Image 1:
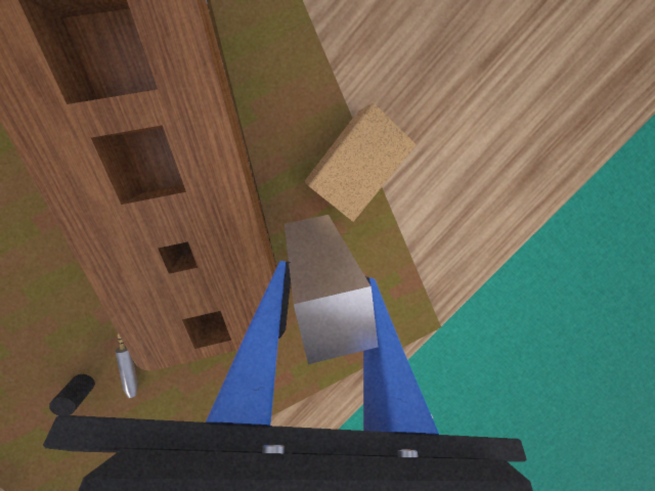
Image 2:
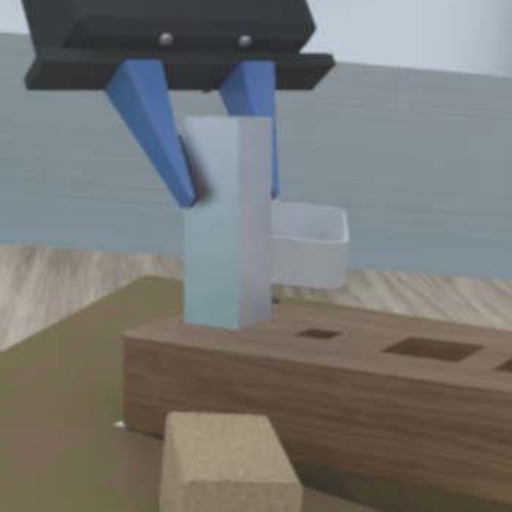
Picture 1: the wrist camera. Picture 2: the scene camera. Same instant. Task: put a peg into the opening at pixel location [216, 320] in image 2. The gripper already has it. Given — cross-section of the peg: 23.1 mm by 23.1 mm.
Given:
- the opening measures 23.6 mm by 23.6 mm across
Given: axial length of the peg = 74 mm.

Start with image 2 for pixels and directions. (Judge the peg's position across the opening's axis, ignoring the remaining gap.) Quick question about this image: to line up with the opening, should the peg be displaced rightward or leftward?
It should be displaced leftward.

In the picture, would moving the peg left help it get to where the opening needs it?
Yes

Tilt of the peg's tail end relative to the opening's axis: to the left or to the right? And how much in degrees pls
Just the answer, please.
0.0°

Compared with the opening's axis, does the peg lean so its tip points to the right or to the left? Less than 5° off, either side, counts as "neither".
neither

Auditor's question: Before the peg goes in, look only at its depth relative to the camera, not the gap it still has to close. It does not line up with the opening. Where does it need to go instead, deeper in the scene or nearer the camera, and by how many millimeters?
Deeper in the scene, 91.1 mm

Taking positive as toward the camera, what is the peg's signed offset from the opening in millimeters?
+91.1 mm

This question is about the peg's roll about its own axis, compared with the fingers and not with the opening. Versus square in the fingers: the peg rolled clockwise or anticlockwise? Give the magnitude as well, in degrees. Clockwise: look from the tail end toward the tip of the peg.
anticlockwise, 25.6°

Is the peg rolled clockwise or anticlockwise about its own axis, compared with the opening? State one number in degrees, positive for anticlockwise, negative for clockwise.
-0.3
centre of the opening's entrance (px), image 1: (207, 330)
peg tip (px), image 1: (310, 239)
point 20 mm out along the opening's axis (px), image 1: (200, 352)
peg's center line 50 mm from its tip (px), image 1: (325, 286)
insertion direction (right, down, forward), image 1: [-0.17, -0.37, 0.91]
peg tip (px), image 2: (228, 320)
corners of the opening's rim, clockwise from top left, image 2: (179, 322), (208, 313), (252, 319), (224, 328)
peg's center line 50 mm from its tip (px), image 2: (228, 184)
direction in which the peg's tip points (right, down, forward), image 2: [0.00, 0.99, 0.10]
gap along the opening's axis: 18.8 mm
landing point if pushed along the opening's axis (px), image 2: (227, 370)
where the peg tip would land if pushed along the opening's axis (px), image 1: (306, 228)
